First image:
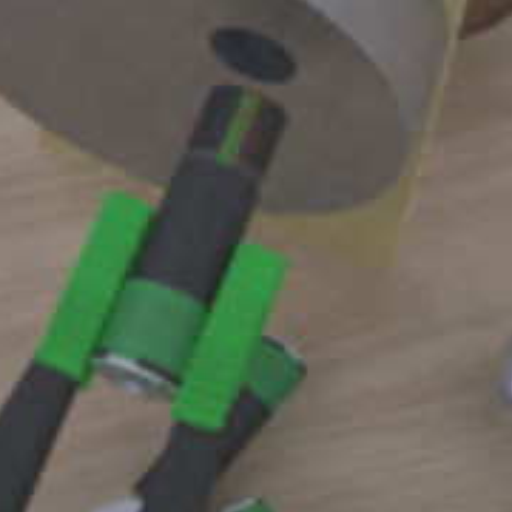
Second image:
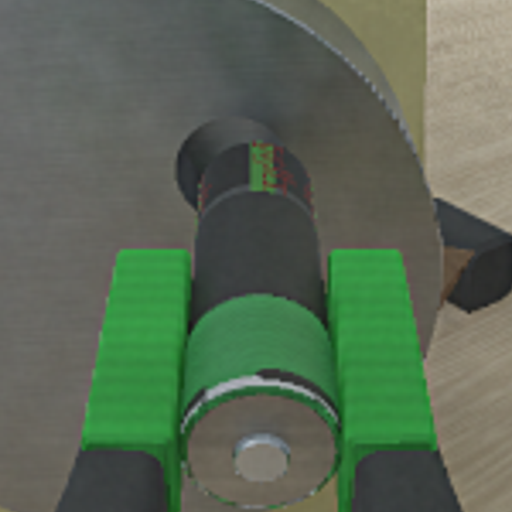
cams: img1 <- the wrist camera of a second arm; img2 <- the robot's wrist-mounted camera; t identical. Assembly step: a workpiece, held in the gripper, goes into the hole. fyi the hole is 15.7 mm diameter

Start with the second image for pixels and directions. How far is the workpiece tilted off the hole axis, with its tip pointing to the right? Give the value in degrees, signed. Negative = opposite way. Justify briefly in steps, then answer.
Tip at (255, 192)
50 mm back along its center line: (261, 453)
If it were straight, that would be at (251, 432)
The difference has a component of 11.0 px to the right
At about 11.63 px/mm, that's 11.0 / 11.63 = 0.9 mm
Its tail end leans asin(0.9 / 50) = 1° that way, so its tip points to the left
=> -1

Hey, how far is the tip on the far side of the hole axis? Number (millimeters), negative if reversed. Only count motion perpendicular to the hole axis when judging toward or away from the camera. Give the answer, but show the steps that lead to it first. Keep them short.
The second image: tip at (255, 192), hole at (232, 170)
The first image: tip at (249, 106), hole at (252, 55)
Let g be the gap along the axis, d the offset away from the second image's camera, and s the offset to the right in the second image
s ≈ 3.1 mm
In the second image it looks 2.5 mm out along the axis: 0.39 g + 0.92 d - 0.03 s = 2.5
In the first image it looks 7.8 mm out along the axis: 0.87 g + 0.48 d - 0.05 s = 7.8
Solving: g = 9.9 mm, d = -1.4 mm
=> -1.4

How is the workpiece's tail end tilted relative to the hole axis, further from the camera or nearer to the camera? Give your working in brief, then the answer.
Tip at (255, 192)
50 mm back along its center line: (261, 453)
If it were straight, that would be at (251, 432)
The difference has a component of 20.9 px further from the camera
At about 9.17 px/mm, that's 20.9 / 9.17 = 2.3 mm
Its tail end leans asin(2.3 / 50) = 3° that way, so its tip points nearer to the camera
=> Further

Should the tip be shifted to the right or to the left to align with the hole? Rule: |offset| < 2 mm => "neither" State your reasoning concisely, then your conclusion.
Tip at (255, 192), hole at (232, 170)
Gap along the axis ≈ 10.0 mm
Pushed straight in, it lands at (256, 162)
Its miss has a component of 22.8 px to the right
Scale that way ≈ 7.38 px/mm
Offset = 22.8 / 7.38 = 3.1 mm
=> Left

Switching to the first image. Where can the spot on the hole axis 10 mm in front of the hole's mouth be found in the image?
(230, 104)

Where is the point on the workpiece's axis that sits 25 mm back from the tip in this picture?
(193, 240)

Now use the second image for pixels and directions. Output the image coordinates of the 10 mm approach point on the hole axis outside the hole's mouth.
(230, 201)

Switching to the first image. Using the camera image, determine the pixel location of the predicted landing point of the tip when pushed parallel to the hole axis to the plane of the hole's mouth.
(270, 58)

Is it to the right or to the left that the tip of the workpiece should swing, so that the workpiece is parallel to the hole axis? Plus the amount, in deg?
1 deg right

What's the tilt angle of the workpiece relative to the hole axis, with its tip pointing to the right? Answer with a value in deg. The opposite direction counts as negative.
-1

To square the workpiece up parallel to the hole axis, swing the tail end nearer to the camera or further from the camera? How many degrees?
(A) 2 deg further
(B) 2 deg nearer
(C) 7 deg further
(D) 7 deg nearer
B

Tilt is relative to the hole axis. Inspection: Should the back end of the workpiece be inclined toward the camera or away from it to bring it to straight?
The back end should be inclined 2° toward the camera.
